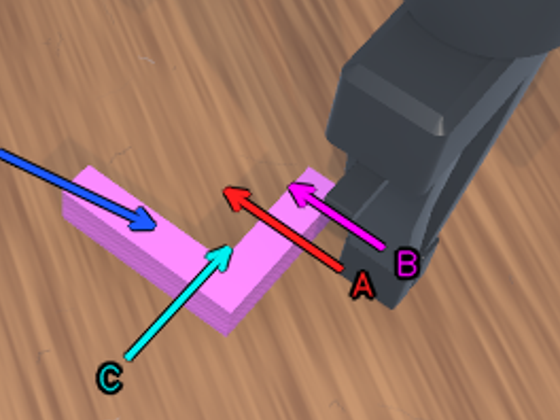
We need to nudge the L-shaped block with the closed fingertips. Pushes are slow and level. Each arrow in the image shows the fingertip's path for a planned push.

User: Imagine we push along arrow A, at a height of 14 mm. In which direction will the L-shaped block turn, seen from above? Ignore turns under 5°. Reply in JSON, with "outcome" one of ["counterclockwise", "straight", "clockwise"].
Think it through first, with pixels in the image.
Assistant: The push goes from [339, 268] to [228, 191].
In the image, it goes mostly left.
The center of mass is at [206, 244]. Projected to the push's height, it's at [207, 238].
The push's line passes above the center of mass.
Pushing left, above the center of mass, turns it counterclockwise.
Answer: {"outcome": "counterclockwise"}
